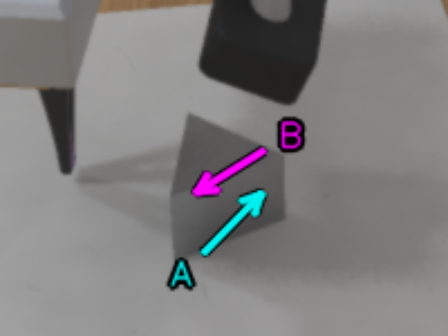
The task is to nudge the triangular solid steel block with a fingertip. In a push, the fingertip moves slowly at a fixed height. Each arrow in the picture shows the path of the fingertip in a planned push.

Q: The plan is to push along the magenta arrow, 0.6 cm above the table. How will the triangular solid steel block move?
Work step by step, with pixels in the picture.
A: The push goes from [262, 151] to [197, 191].
In the picture, it goes mostly left.
The center of mass is at [215, 186]. Projected to the push's height, it's at [216, 208].
The push's line passes above the center of mass.
Pushing left, above the center of mass, turns it counterclockwise.
Answer: It slides, and turns counterclockwise by about 35° (seen from above).
